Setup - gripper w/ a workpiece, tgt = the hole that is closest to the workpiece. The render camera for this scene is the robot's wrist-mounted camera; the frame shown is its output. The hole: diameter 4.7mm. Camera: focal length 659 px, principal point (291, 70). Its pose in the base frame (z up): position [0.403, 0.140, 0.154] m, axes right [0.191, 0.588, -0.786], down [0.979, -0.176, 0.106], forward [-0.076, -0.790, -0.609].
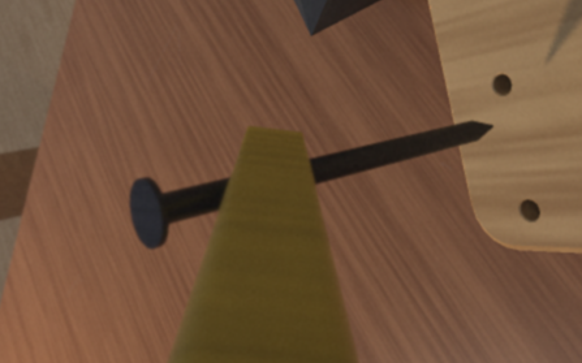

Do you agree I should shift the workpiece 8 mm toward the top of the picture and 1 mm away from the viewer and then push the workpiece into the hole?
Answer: Yes. It's already straight, so go ahead.

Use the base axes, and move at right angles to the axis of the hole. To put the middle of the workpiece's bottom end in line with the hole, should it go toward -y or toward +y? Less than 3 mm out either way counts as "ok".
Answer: ok

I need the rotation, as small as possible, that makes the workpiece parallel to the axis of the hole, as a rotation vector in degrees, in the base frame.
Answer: [1, 0, 0]

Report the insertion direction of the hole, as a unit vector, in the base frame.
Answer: [0.00, 0.00, -1.00]

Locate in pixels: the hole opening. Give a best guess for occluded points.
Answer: (501, 84)

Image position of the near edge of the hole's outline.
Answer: (510, 82)

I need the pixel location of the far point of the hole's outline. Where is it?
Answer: (492, 86)

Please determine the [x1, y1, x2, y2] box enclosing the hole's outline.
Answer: [492, 73, 511, 95]

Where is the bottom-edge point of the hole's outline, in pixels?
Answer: (504, 94)

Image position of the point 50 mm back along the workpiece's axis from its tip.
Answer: (311, 171)

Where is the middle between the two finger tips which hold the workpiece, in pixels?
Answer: (270, 166)

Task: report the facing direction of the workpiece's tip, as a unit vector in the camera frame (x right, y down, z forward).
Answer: [0.78, -0.10, 0.62]

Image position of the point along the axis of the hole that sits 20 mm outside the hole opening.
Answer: (442, 96)

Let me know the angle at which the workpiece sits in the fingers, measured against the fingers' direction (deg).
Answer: 52 degrees

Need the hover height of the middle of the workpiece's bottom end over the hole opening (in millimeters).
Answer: 8 mm

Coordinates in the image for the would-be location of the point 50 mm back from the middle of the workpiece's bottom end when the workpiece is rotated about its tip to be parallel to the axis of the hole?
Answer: (308, 174)

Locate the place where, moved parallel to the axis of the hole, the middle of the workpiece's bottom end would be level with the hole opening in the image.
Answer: (514, 120)
